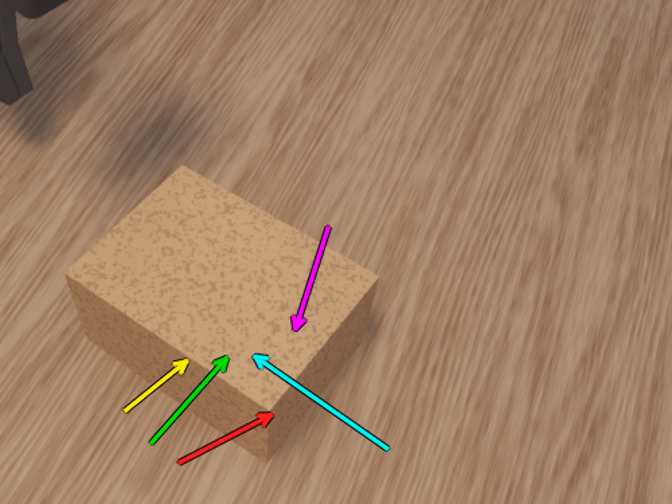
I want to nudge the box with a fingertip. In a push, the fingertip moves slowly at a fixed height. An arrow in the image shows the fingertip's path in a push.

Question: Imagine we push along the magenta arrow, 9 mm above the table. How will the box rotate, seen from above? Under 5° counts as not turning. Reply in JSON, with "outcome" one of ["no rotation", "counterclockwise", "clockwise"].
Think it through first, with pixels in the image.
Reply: The push goes from [328, 227] to [295, 328].
In the image, it goes mostly down.
The center of mass is at [222, 309]. Projected to the push's height, it's at [223, 331].
The push's line passes right of the center of mass.
Pushing down, right of the center of mass, turns it clockwise.
Answer: {"outcome": "clockwise"}
